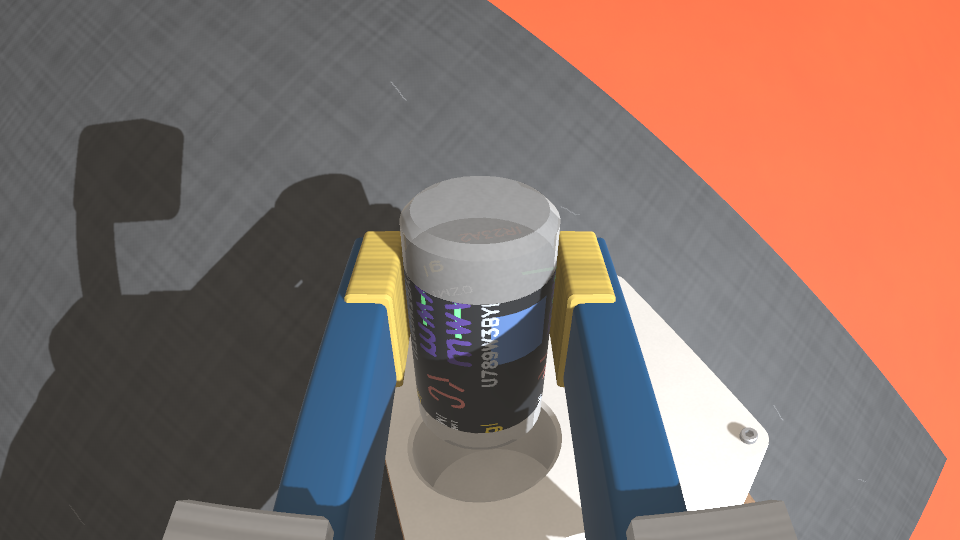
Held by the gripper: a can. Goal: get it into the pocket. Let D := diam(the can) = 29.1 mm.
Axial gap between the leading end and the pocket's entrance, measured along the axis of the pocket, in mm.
7.8 mm
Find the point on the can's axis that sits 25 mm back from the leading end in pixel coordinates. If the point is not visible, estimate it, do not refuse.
(479, 328)
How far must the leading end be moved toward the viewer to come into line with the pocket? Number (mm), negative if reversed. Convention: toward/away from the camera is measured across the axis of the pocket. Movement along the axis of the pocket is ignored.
3.8
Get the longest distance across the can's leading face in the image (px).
104
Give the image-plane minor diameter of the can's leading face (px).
78
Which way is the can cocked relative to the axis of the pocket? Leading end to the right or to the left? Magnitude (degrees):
5° left
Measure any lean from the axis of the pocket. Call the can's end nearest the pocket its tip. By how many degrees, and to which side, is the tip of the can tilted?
5° to the left
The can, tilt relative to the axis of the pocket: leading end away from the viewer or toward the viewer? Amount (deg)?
4° away
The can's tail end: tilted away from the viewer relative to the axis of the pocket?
No
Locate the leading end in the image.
(479, 405)
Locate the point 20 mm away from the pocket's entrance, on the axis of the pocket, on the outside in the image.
(475, 380)
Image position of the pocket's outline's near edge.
(493, 497)
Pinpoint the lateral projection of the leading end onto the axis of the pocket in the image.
(480, 417)
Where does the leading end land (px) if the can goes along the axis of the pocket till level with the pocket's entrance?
(483, 427)
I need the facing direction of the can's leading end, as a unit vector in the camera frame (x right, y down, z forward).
[0.00, 0.81, 0.58]
